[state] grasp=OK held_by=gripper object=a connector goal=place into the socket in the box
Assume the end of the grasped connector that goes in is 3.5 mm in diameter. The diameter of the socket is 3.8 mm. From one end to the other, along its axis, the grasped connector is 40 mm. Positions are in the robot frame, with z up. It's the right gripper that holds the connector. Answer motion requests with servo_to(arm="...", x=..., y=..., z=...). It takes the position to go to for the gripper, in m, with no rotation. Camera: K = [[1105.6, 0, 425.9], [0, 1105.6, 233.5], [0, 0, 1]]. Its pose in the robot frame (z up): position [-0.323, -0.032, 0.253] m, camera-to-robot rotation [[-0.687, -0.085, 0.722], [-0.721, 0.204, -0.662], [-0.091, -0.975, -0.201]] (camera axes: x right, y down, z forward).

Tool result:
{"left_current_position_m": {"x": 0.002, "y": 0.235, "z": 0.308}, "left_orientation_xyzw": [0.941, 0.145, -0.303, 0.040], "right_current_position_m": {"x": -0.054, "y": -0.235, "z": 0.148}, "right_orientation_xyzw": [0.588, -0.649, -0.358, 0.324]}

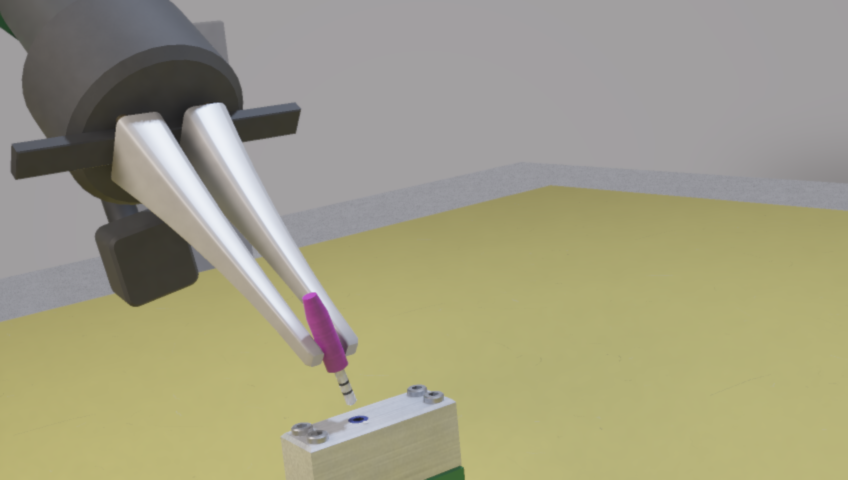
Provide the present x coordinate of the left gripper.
0.002 m

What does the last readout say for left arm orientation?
[0.941, 0.145, -0.303, 0.040]

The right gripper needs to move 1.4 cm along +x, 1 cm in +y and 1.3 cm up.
servo_to(arm="right", x=-0.040, y=-0.225, z=0.161)
